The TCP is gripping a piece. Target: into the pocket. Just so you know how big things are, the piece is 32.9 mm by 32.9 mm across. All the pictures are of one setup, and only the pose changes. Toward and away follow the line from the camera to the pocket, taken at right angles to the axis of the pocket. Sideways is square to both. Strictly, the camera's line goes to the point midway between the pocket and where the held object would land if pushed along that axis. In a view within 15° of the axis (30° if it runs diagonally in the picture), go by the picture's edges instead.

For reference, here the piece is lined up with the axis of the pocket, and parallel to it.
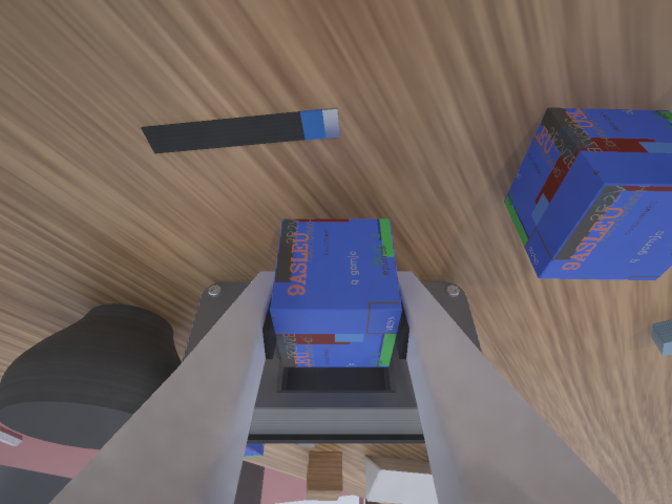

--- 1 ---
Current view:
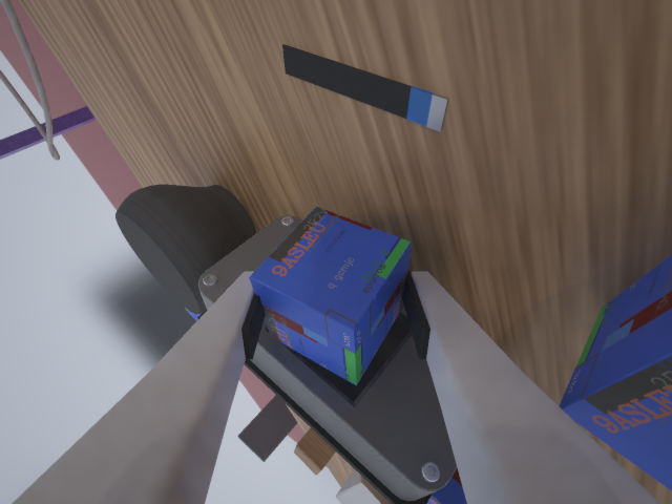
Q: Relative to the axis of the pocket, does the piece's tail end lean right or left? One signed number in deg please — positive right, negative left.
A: -8
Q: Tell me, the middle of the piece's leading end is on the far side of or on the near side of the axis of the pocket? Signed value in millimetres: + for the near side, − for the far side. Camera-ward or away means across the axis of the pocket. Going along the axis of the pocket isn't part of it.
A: 1.3

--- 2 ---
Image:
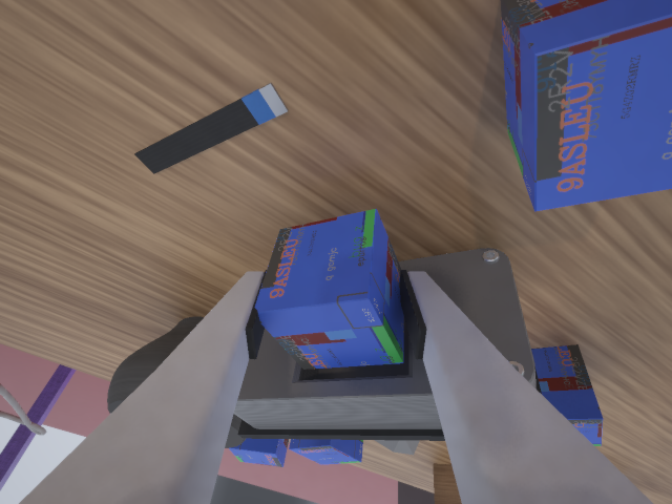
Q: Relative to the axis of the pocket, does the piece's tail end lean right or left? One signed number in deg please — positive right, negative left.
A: 0
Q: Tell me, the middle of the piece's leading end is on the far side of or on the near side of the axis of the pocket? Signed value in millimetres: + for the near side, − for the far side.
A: 0.7

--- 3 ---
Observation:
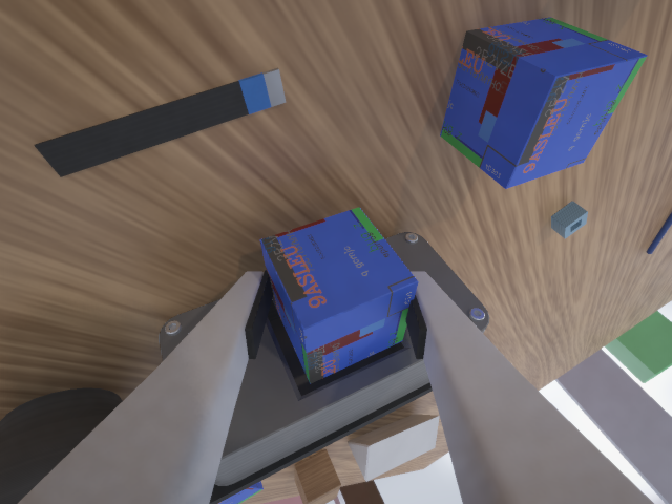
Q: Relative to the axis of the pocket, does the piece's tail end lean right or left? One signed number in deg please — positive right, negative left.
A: 0
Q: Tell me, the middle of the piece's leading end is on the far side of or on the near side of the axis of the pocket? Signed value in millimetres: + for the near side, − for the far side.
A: -0.4

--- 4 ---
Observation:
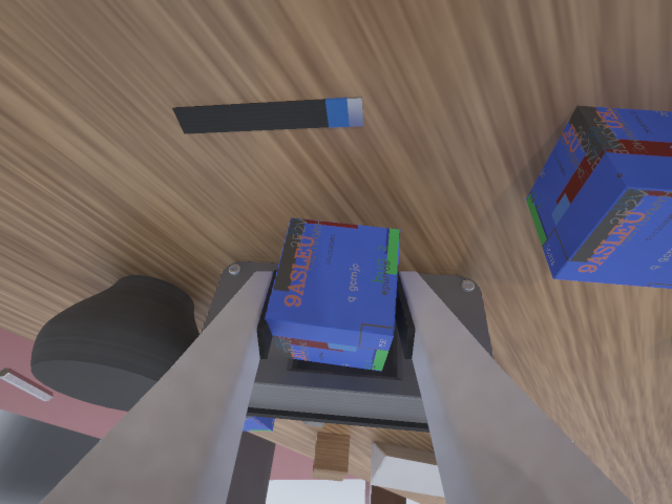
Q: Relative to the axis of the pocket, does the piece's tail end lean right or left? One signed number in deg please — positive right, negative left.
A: 0
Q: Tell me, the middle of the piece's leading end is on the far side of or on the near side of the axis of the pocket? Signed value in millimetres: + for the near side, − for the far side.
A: 3.4
